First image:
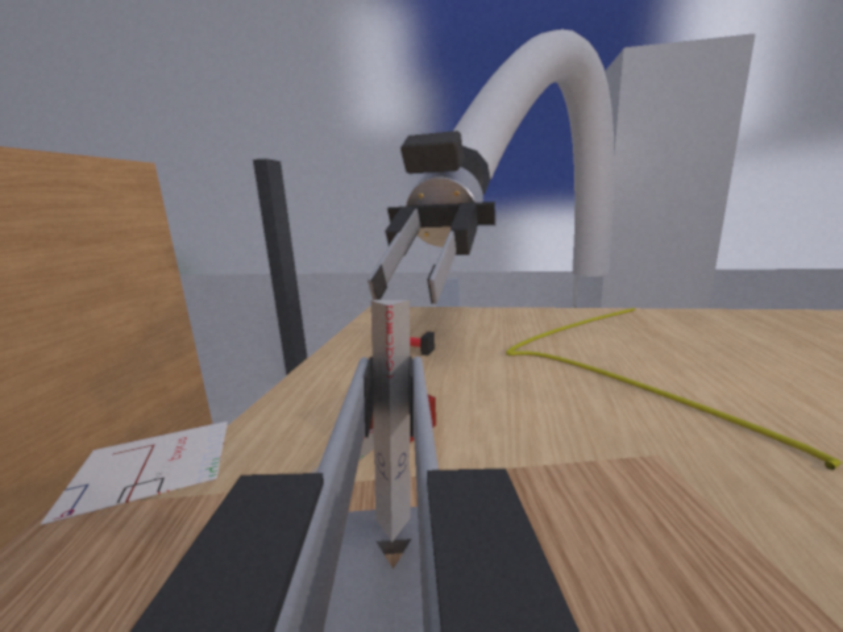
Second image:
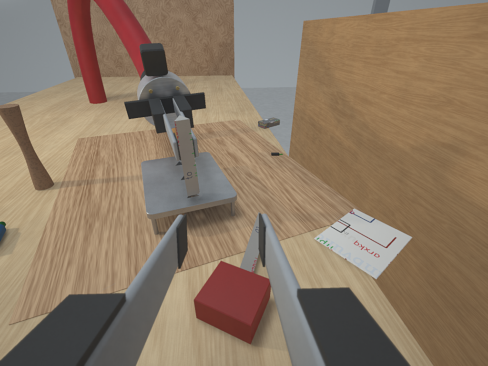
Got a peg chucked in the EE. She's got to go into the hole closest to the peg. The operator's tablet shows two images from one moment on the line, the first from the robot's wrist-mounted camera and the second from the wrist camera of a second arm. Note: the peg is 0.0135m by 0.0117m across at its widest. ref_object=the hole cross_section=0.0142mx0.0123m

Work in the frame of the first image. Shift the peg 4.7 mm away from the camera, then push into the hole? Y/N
No. That move goes the wrong way. Tilt the peg's back end 3.4° left and 5.4° towards the camera, pivoting on its tip. Move the peg 4.7 mm towards the camera. Then slide it straight in.
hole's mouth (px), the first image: [393, 549]
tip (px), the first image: [392, 526]
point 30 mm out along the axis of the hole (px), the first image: [388, 482]
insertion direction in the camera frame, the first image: [0.04, 0.96, 0.27]
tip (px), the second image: [193, 192]
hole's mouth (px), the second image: [192, 195]
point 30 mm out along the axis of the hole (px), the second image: [189, 171]
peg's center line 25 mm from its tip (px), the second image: [190, 174]
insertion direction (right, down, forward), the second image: [-0.01, 0.86, 0.51]
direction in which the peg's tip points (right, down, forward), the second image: [0.00, 0.80, 0.61]
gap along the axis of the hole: 5.9 mm
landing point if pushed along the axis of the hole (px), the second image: [193, 197]
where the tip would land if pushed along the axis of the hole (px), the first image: [393, 538]
